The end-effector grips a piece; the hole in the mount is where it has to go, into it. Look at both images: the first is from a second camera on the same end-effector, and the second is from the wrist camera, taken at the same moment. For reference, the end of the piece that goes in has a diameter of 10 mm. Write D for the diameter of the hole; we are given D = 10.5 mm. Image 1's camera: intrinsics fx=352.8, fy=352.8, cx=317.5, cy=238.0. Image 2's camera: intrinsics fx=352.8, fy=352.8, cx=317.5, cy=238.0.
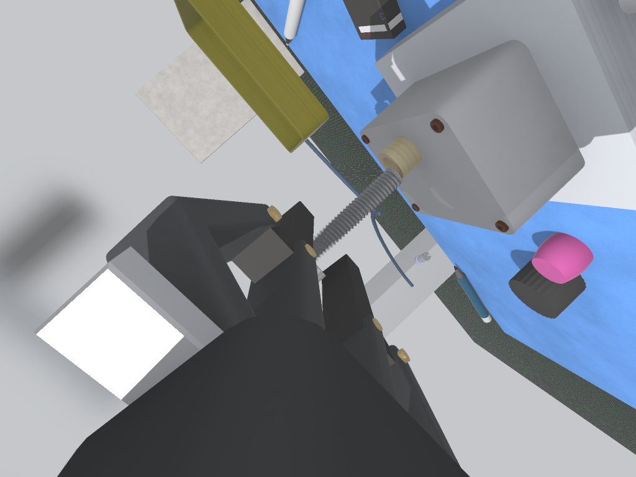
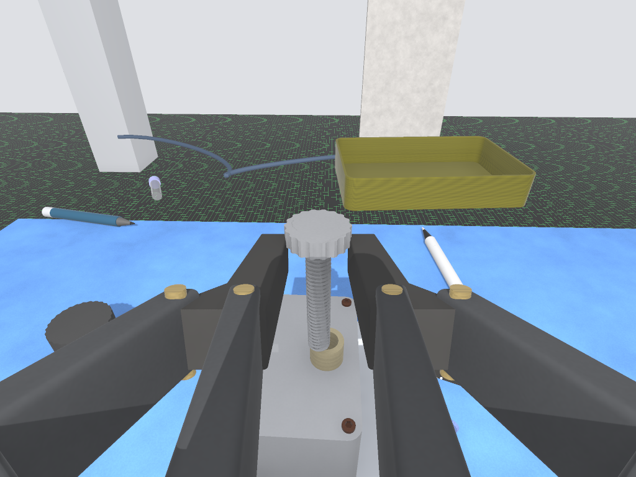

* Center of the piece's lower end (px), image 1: (395, 175)
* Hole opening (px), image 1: (390, 166)
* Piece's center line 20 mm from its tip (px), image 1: (363, 204)
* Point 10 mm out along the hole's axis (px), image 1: (375, 180)
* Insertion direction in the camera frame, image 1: [0.74, -0.67, 0.06]
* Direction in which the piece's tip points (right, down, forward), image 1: [0.73, -0.68, 0.04]
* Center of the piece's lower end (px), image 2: (318, 343)
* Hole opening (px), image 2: (326, 340)
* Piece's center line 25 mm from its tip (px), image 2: (318, 301)
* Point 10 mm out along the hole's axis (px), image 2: (327, 324)
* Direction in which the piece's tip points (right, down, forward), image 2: [0.01, 0.85, 0.53]
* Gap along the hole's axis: 2.1 mm
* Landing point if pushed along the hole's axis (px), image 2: (318, 346)
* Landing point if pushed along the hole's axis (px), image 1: (398, 172)
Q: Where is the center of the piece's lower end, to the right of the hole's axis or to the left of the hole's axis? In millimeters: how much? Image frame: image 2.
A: 3.6 mm left
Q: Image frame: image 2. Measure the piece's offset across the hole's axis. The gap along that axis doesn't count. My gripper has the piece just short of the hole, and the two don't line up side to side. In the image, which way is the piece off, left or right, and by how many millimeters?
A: Left, 3.6 mm
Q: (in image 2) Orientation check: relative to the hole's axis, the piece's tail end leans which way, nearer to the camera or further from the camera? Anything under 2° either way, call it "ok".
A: ok
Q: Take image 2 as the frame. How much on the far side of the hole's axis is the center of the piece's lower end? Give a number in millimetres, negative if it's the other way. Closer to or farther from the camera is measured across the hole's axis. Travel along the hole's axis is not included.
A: -3.7
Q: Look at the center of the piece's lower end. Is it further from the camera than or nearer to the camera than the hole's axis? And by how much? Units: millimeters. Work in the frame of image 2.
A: 3.7 mm nearer
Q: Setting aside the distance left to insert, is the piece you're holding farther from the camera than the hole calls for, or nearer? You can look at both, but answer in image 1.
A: Nearer
